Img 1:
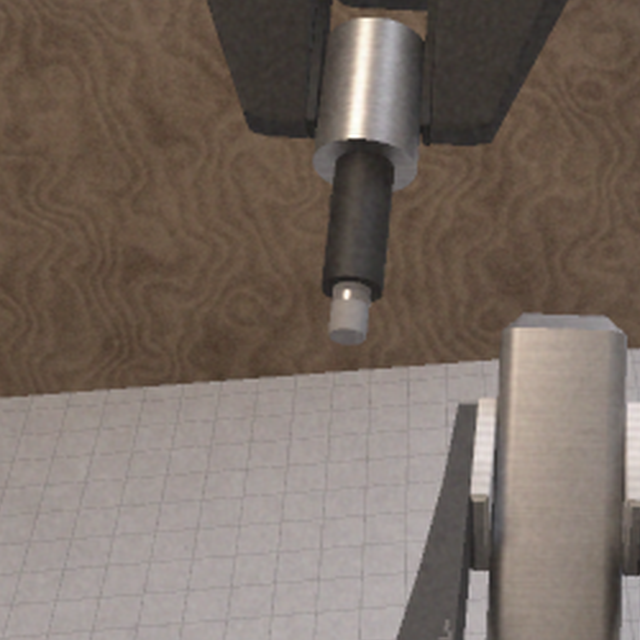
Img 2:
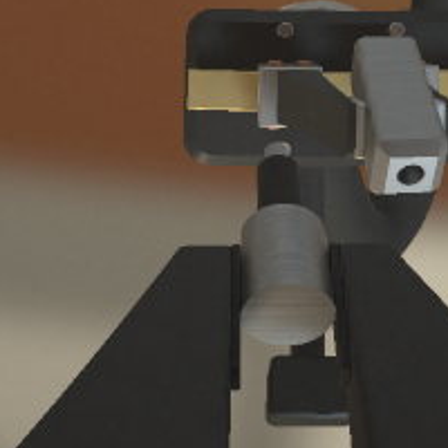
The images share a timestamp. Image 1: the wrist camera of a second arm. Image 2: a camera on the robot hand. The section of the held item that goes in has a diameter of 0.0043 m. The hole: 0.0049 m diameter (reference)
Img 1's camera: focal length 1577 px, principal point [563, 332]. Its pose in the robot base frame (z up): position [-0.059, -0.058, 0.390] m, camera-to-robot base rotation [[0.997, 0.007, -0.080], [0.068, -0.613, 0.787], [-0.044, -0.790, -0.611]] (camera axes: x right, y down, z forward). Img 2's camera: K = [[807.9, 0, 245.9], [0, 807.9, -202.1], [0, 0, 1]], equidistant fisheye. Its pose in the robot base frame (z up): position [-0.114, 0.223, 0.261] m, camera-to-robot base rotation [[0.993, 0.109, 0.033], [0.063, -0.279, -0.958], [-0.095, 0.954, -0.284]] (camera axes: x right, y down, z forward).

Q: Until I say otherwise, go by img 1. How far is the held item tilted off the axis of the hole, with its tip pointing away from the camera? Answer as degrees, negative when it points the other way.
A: -7

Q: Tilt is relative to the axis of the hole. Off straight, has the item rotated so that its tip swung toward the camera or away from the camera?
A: Toward the camera
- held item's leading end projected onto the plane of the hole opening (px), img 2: [276, 150]
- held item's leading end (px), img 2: [276, 151]
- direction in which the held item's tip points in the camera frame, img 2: [-0.01, -0.17, 0.99]

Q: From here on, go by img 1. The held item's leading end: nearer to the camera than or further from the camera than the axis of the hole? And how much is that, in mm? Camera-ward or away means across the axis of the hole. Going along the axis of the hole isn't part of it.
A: further, 9 mm

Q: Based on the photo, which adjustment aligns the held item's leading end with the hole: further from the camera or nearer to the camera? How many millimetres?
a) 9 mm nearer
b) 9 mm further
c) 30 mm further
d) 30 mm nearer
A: a
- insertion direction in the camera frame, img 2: [0.00, -0.29, 0.96]
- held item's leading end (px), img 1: [347, 337]
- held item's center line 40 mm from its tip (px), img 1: [377, 48]
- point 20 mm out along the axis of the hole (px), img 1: [570, 162]
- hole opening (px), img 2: [411, 175]
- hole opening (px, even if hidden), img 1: [564, 328]
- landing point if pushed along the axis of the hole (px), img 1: [346, 340]
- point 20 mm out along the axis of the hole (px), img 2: [430, 256]
